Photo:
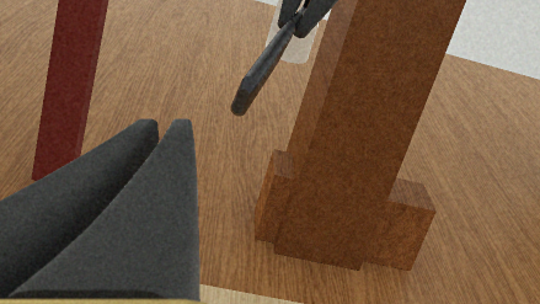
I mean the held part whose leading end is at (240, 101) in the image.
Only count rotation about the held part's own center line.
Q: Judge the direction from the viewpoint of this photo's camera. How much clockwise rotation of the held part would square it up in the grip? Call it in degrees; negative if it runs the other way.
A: 0
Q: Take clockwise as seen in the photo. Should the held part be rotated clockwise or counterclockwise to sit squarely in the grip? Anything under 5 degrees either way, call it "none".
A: none
